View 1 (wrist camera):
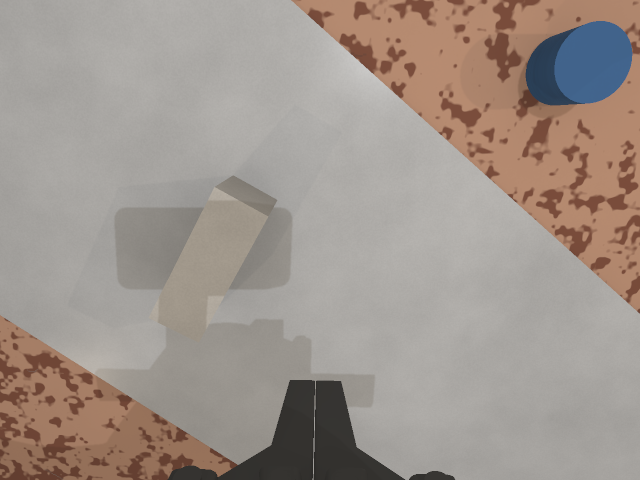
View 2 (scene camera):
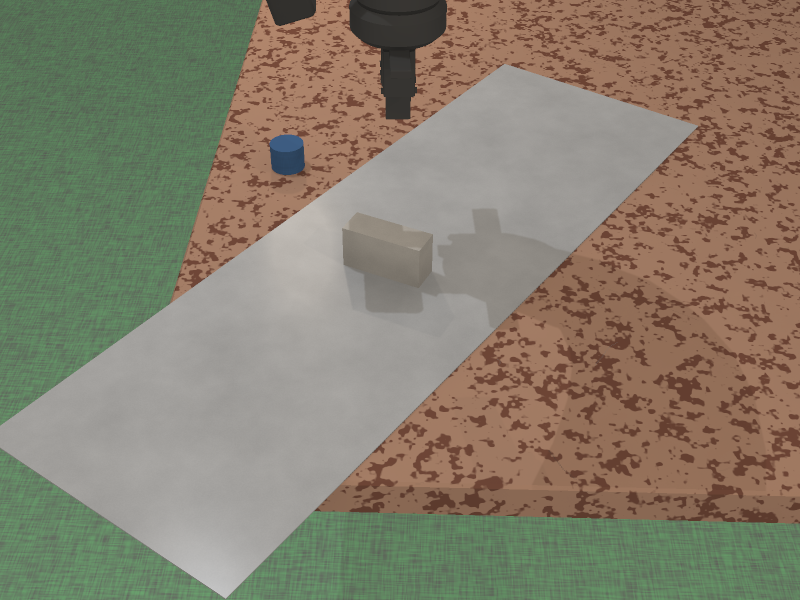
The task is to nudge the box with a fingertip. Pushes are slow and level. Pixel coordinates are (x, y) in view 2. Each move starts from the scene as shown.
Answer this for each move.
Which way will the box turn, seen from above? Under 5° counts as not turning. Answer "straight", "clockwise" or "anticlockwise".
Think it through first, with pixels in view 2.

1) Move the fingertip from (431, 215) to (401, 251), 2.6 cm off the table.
Center of mass: (387, 249)
Looking along the push, its line passes 1.5 cm left of the center of mass.
Pushing on the left turns it clockwise.
Answer: clockwise

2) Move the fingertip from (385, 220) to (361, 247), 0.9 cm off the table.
Center of mass: (387, 249)
Looking along the push, its line passes 2.4 cm right of the center of mass.
Pushing on the right turns it counterclockwise.
Answer: anticlockwise
